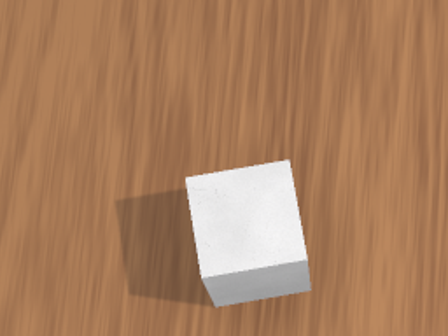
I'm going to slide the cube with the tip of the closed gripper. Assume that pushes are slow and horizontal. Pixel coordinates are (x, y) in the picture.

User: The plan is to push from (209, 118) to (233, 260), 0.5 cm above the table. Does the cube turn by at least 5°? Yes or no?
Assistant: Yes
